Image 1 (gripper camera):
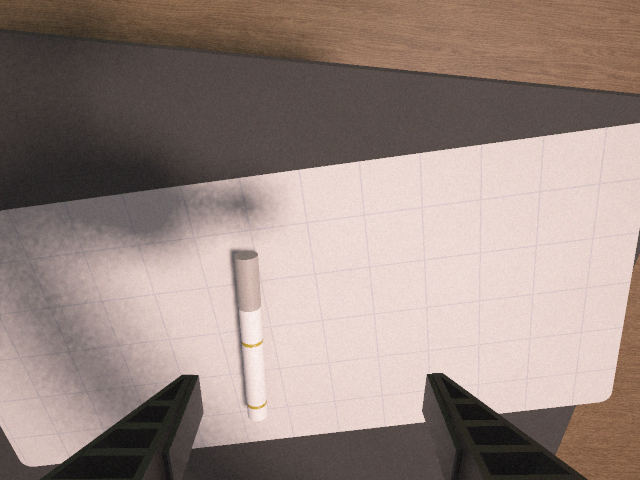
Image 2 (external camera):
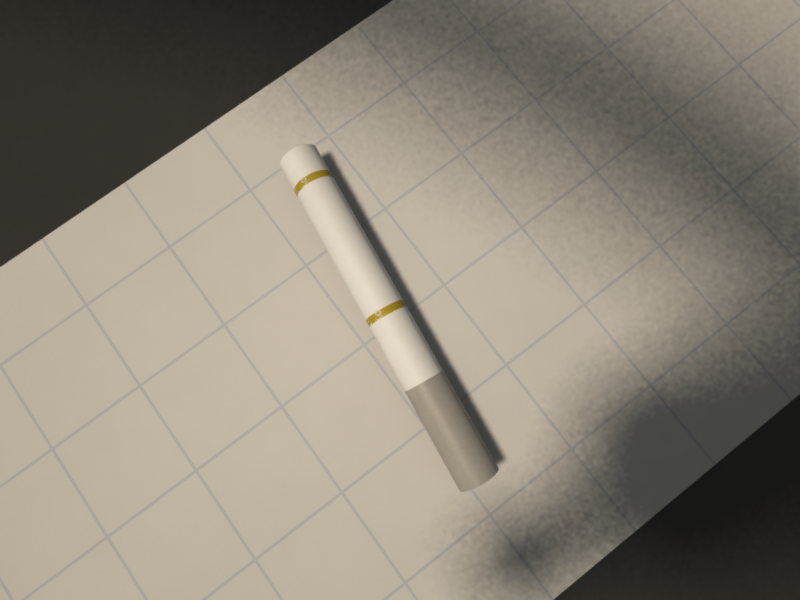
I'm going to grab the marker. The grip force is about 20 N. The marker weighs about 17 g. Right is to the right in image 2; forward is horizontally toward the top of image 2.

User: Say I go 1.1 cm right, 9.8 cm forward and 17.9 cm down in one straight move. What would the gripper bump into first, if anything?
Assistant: The table
